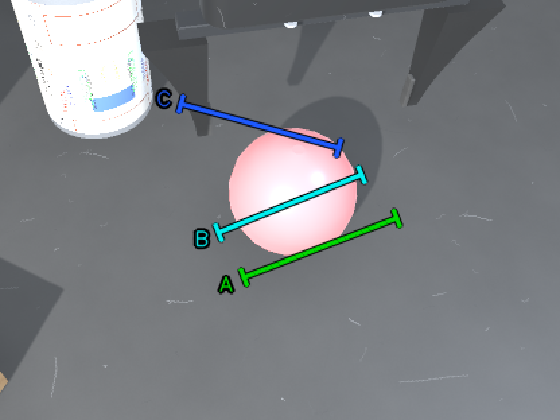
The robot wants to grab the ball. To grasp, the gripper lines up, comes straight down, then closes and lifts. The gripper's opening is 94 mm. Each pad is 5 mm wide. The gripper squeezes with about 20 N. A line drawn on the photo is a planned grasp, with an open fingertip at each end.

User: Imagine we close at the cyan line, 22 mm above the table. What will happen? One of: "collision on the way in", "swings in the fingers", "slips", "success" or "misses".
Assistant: success
